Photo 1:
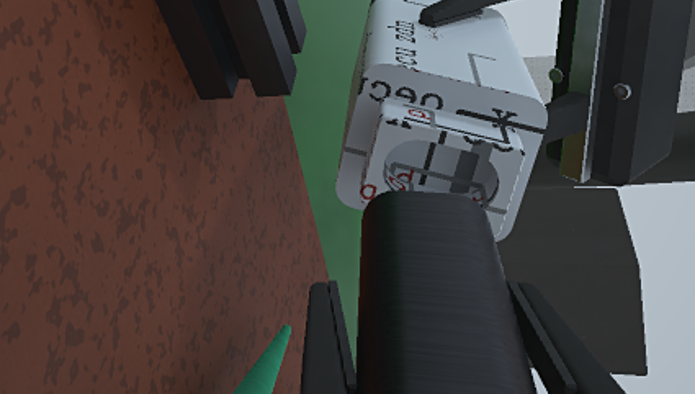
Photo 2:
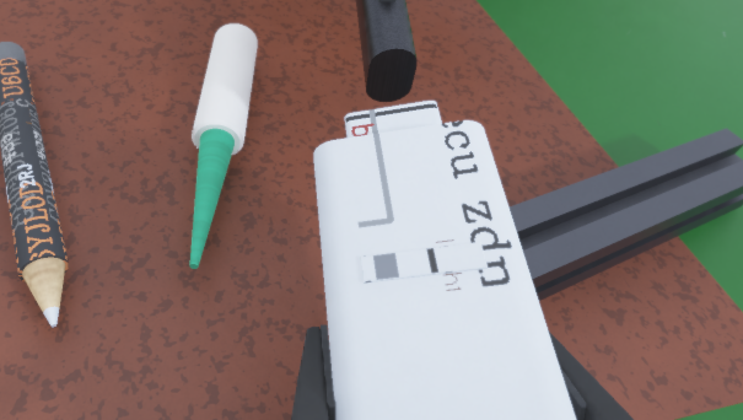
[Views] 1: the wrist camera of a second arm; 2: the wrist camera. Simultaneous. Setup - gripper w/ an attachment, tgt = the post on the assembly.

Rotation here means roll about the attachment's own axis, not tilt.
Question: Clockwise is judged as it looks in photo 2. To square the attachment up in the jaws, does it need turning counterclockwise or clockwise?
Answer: clockwise

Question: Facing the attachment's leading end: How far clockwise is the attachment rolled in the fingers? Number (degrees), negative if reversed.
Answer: 10.9

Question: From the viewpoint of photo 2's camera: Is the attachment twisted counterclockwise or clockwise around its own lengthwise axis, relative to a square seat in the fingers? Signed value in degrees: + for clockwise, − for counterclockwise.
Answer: -10.9

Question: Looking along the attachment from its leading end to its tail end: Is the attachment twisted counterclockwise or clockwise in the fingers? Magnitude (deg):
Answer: clockwise, 10.9°
